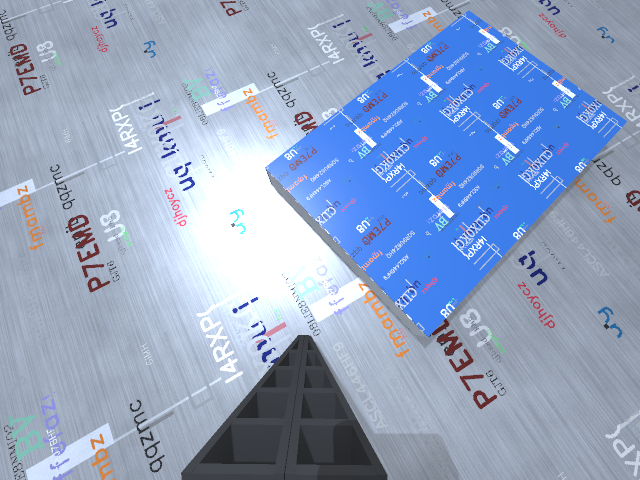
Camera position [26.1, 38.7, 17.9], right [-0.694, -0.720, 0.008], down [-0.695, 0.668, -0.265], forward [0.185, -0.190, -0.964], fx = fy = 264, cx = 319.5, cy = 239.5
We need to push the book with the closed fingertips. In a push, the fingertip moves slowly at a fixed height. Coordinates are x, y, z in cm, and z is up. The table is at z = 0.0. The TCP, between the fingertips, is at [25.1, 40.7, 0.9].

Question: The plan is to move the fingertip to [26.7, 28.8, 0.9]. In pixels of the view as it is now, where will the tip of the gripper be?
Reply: [413, 204]

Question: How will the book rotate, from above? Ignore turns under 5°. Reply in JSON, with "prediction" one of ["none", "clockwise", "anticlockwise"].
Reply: {"prediction": "none"}
